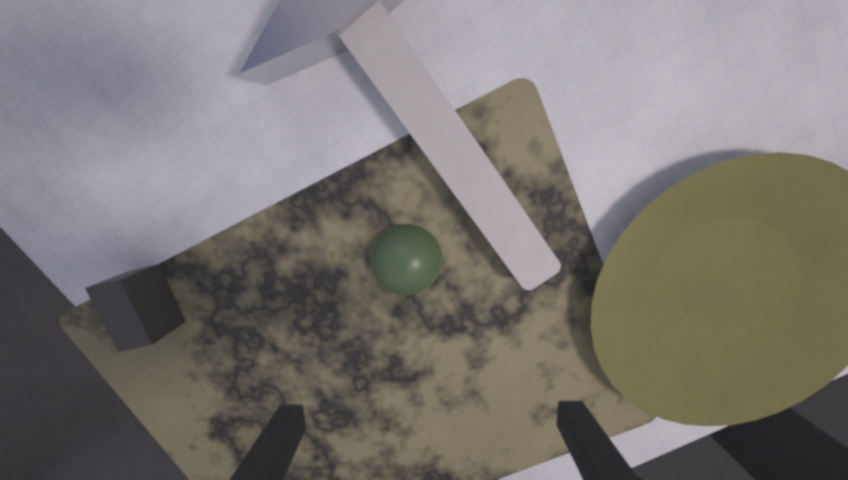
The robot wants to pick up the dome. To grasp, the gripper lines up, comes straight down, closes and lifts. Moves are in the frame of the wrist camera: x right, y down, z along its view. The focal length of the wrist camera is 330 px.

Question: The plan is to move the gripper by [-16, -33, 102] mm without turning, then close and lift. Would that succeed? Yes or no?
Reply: No

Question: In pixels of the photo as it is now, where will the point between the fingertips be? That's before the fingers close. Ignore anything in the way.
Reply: [404, 287]

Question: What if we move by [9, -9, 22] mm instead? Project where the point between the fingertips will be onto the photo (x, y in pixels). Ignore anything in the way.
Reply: [450, 368]

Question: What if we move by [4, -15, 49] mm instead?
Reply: [435, 337]
